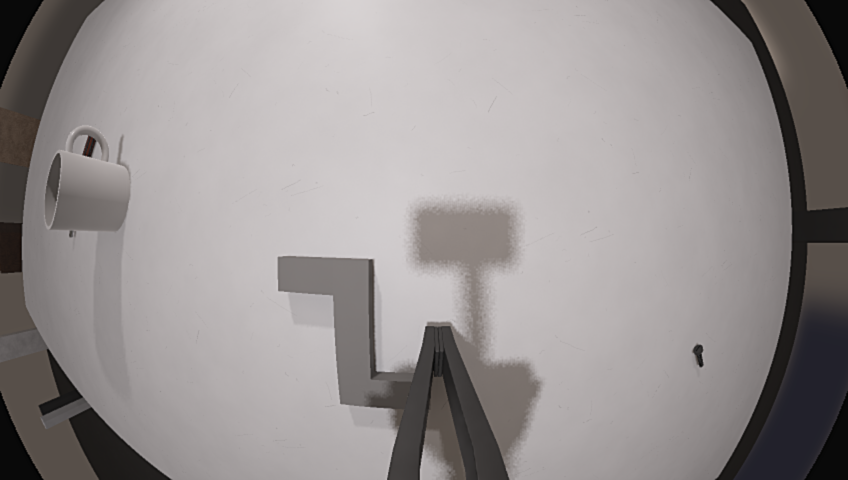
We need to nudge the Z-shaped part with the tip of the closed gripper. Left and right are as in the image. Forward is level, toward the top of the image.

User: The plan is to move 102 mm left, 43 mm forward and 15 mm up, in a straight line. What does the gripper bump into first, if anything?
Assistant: The Z-shaped part

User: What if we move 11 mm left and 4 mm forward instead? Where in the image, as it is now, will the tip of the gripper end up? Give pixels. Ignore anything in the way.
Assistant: (419, 334)

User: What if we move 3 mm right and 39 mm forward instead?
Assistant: (442, 278)
